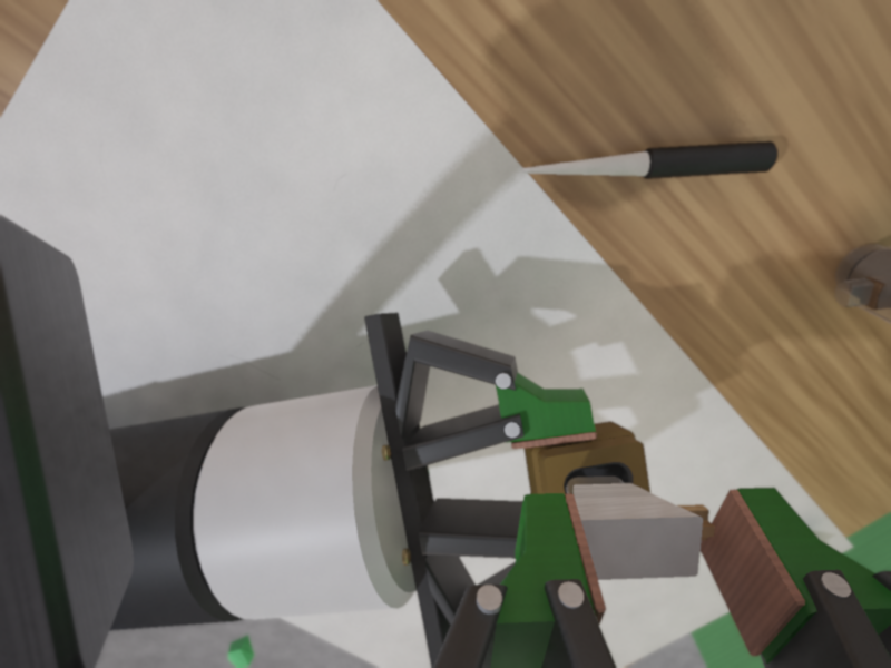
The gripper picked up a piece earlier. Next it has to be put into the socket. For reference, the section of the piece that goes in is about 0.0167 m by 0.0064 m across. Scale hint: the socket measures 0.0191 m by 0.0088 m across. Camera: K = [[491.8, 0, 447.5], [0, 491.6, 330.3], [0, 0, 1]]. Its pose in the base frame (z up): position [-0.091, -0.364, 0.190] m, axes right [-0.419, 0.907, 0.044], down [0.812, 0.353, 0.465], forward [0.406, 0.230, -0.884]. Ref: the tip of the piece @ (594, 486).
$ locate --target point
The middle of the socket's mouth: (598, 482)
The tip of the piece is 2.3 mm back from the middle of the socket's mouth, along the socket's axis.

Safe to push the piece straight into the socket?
Not yet. Tilt the piece's rear end 8° toward the top of the picture, pivoting on its tip. Turn it 8° counterclockwise, as seen from its rear end. Shift the piece 0.0022 m right. Then guide it straight in.
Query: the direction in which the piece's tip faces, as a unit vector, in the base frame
[0.28, 0.13, -0.95]
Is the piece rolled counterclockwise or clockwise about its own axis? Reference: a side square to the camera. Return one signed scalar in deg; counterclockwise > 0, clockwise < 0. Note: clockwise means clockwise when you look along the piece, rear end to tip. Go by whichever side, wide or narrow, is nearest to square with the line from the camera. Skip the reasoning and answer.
-34
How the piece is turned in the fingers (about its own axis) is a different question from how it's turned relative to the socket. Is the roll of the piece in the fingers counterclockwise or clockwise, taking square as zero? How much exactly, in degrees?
0°
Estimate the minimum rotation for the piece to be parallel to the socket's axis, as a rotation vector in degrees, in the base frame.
[2, -8, 0]
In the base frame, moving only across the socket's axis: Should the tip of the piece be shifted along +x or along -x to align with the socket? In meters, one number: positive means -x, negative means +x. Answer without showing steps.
0.0011
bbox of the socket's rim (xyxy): [566, 465, 630, 500]
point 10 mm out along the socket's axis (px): (611, 494)
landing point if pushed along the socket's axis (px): (591, 483)
